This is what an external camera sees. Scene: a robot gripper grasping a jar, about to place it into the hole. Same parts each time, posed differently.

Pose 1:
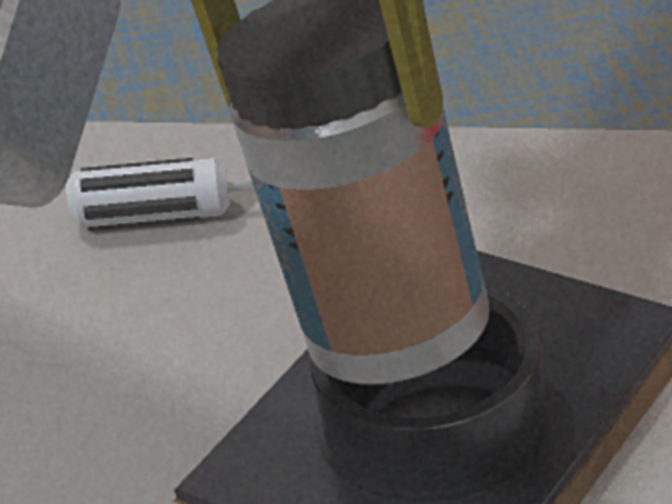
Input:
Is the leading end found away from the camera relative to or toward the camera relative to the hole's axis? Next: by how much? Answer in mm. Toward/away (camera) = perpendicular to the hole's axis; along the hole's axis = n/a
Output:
5 mm toward
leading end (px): (399,330)
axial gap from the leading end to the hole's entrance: 11 mm

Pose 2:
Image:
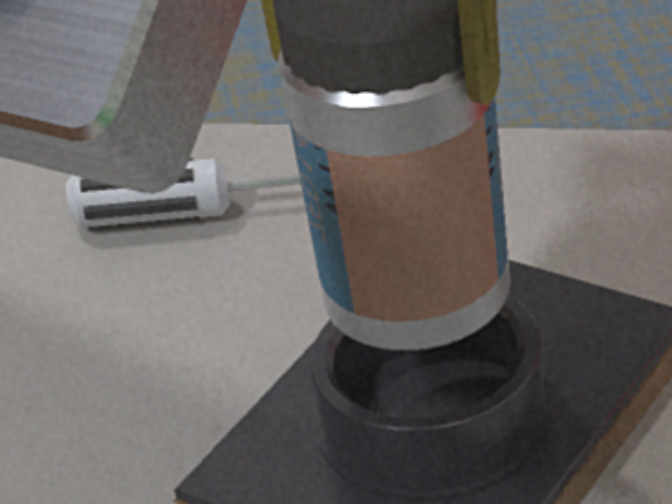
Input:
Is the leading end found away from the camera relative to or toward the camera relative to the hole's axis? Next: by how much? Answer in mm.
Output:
0 mm
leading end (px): (417,294)
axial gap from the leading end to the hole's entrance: 19 mm

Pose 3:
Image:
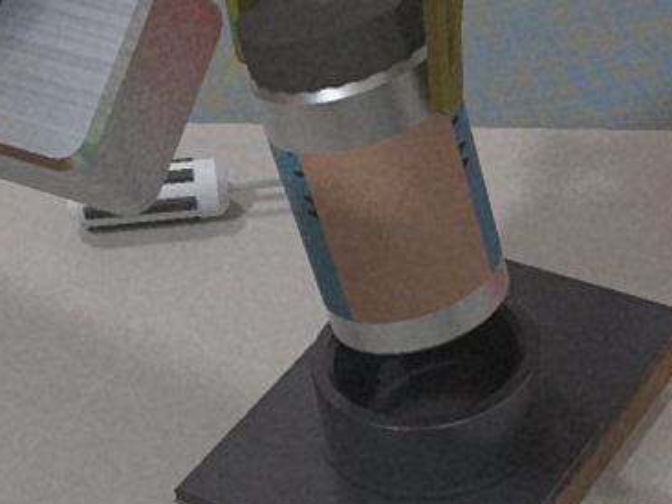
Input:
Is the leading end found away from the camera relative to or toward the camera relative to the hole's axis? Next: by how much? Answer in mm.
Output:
4 mm away
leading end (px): (421,305)
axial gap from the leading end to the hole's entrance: 12 mm

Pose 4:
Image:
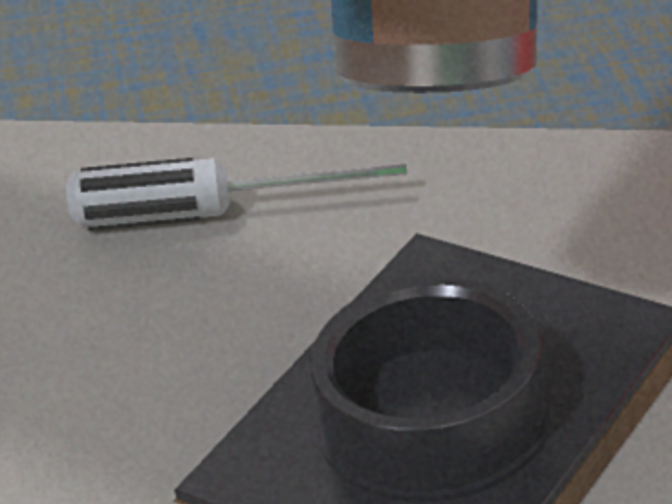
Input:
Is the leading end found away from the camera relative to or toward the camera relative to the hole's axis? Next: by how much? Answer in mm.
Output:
14 mm away
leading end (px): (435,74)
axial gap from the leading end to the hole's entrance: 73 mm

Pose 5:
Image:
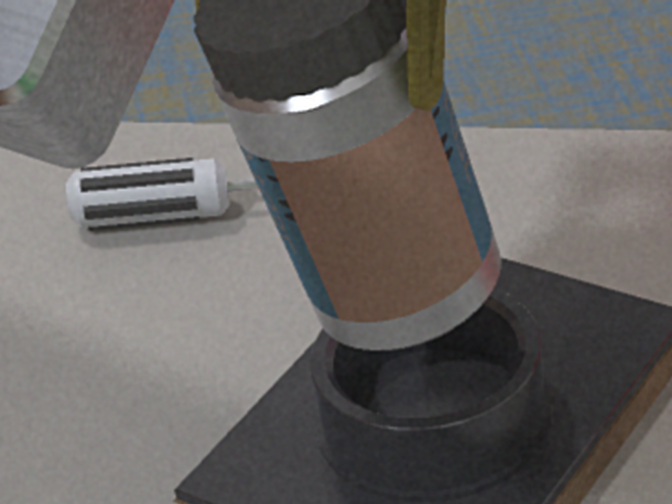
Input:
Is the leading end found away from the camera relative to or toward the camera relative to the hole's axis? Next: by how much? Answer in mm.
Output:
9 mm toward
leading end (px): (409,287)
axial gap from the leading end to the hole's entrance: 28 mm
